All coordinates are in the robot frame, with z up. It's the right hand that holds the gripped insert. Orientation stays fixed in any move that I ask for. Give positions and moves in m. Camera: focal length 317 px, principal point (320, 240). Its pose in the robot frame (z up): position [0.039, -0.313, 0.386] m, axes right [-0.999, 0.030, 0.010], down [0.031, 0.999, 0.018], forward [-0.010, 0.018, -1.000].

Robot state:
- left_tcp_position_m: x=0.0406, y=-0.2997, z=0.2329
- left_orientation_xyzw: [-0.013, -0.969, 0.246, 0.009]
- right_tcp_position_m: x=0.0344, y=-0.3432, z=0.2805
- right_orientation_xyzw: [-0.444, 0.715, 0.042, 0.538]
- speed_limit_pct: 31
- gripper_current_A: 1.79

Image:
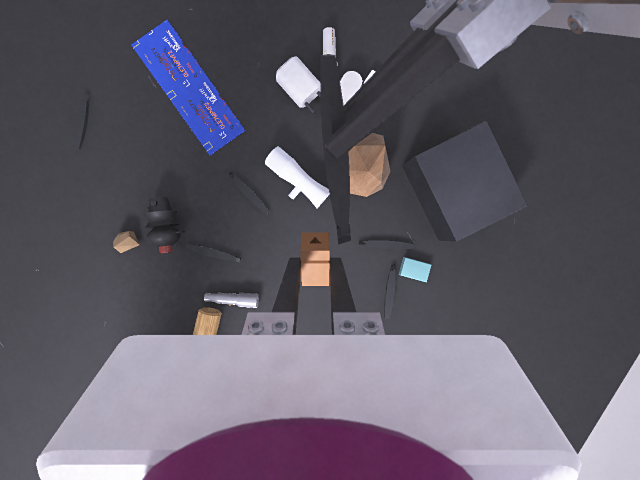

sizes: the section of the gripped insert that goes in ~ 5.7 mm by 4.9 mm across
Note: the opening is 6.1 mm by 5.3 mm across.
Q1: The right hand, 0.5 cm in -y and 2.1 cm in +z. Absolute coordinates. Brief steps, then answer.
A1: Now at x=0.0344, y=-0.3432, z=0.2805
Move by x=0.0000, y=-0.0050, z=0.0210
x: 0.0344 + 0.0000 = 0.0344
y: -0.3432 - 0.0050 = -0.3482
z: 0.2805 + 0.0210 = 0.3015
Final answer: x=0.0344, y=-0.3482, z=0.3015
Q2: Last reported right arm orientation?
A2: [-0.444, 0.715, 0.042, 0.538]
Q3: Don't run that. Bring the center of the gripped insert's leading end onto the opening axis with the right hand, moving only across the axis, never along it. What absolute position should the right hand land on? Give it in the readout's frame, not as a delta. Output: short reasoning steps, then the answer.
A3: Now at x=0.0344, y=-0.3432, z=0.2805
Move by x=0.0113, y=-0.0086, z=-0.0114
x: 0.0344 + 0.0113 = 0.0457
y: -0.3432 - 0.0086 = -0.3518
z: 0.2805 - 0.0114 = 0.2691
Final answer: x=0.0457, y=-0.3518, z=0.2691
